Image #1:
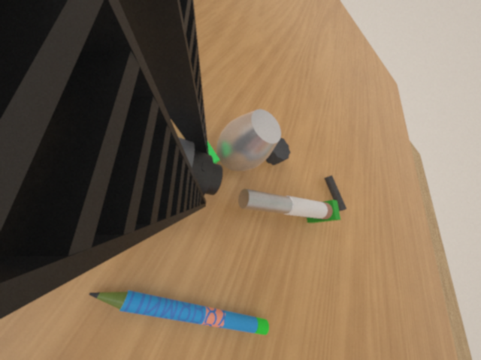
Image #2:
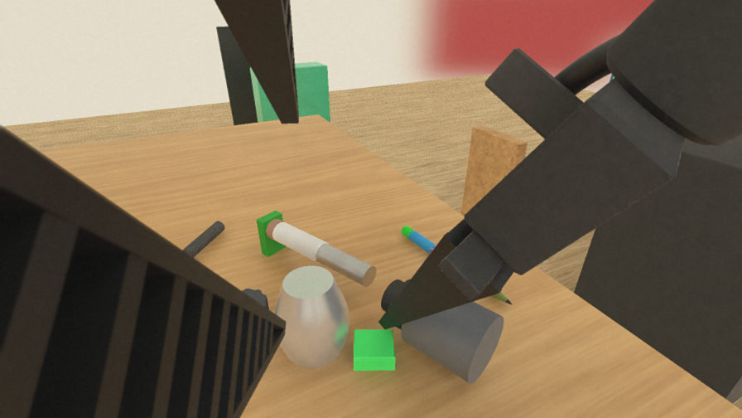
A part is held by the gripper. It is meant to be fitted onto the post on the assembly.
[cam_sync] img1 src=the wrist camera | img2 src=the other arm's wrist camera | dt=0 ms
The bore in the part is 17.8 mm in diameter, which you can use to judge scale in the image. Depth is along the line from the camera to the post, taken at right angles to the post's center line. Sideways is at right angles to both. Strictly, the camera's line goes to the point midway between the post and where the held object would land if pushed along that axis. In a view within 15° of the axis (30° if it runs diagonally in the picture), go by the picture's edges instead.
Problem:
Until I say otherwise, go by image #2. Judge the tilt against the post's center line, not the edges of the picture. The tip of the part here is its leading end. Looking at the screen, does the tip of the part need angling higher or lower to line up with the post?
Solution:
Lower
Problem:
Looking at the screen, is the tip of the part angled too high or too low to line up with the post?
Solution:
Too high
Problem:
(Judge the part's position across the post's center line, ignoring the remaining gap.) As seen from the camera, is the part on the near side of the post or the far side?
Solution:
near
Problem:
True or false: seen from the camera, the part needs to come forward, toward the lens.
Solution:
False
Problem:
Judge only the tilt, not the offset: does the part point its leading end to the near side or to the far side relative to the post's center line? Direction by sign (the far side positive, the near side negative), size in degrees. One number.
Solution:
+2
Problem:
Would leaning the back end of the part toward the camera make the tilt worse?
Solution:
Yes
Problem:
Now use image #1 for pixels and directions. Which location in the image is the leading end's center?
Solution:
(215, 179)
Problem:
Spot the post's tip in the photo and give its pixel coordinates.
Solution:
(243, 198)
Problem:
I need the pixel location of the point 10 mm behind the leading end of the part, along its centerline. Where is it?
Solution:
(203, 176)
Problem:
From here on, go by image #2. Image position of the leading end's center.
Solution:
(391, 294)
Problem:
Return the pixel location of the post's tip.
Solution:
(369, 276)
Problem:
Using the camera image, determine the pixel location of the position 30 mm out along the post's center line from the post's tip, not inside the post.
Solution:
(403, 293)
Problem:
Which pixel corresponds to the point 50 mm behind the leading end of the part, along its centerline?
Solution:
(456, 332)
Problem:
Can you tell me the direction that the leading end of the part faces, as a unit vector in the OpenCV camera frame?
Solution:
[-0.74, -0.32, 0.59]
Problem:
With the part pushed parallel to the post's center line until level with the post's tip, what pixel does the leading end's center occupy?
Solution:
(361, 279)
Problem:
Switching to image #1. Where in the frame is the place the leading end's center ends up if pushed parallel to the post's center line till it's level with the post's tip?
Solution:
(245, 185)
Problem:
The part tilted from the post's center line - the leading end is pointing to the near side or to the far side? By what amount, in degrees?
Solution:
near side, 1°
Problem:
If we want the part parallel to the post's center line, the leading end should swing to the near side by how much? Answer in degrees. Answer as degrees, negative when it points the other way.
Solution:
-1
